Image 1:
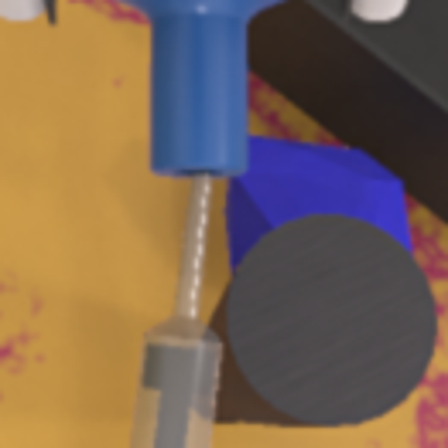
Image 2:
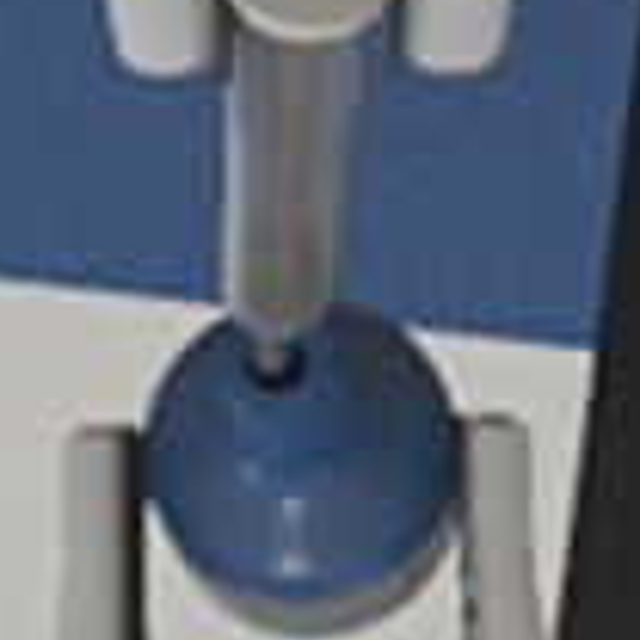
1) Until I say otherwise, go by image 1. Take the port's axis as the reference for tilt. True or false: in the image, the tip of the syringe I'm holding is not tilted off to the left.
True
